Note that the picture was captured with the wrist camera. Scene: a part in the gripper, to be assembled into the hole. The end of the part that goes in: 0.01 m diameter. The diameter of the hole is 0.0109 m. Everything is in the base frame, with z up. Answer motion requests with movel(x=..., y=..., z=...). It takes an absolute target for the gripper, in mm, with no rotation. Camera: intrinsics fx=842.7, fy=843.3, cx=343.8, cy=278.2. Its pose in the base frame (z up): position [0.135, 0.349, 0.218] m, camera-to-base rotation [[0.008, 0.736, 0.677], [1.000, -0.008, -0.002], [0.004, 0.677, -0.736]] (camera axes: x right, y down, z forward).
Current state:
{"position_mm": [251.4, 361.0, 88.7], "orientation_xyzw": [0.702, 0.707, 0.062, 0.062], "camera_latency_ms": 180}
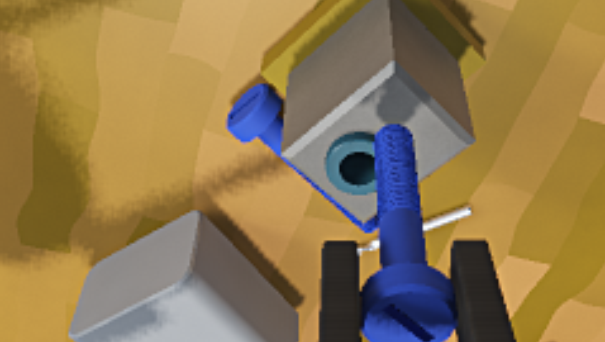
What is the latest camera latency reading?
180 ms
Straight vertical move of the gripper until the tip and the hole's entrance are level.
movel(x=251.4, y=361.0, z=81.8)
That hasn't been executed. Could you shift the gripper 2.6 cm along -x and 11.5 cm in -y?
movel(x=225.4, y=246.0, z=88.7)
